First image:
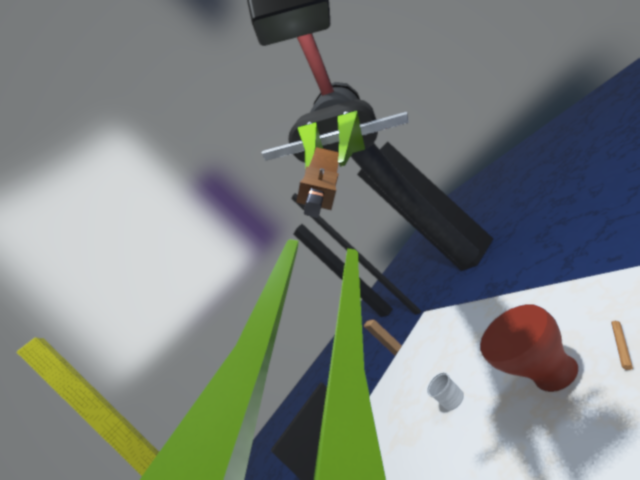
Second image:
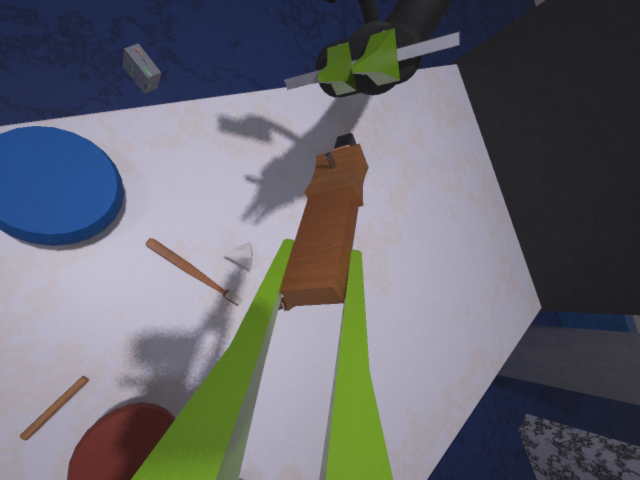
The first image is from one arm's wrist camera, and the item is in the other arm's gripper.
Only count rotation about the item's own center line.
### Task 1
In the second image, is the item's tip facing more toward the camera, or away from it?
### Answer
Away
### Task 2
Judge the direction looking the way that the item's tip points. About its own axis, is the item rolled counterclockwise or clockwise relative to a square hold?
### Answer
Counterclockwise
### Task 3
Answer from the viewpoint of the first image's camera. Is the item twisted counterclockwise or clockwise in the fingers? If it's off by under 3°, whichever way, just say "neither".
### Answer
Clockwise
